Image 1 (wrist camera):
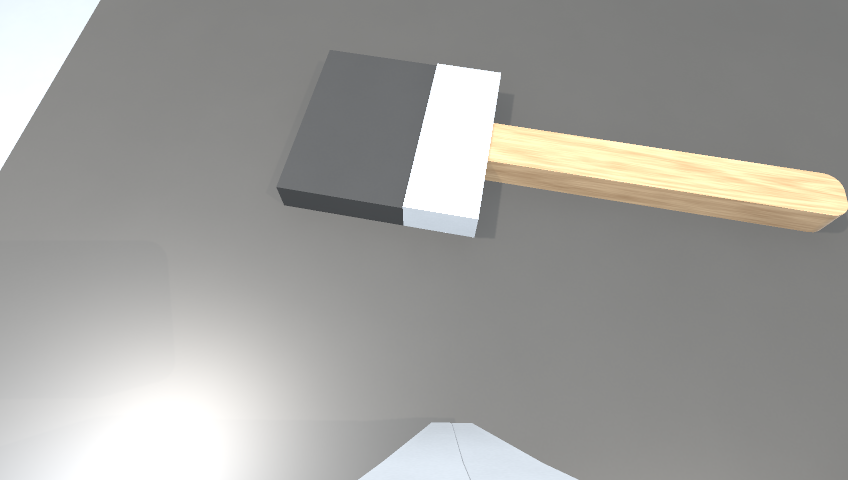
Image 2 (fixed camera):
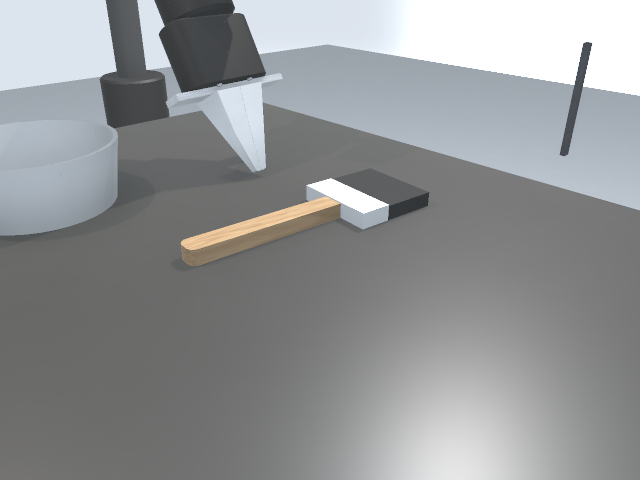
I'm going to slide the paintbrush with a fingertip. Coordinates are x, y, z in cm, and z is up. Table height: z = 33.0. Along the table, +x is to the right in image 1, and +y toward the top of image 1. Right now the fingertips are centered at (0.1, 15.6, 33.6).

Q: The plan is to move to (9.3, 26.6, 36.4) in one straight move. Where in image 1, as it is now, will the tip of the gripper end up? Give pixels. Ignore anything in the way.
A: (715, 80)

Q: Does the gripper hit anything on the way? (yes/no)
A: no

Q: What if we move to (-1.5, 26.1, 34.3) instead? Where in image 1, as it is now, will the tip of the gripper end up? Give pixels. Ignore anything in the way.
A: (402, 131)

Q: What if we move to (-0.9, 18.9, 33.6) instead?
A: (416, 322)
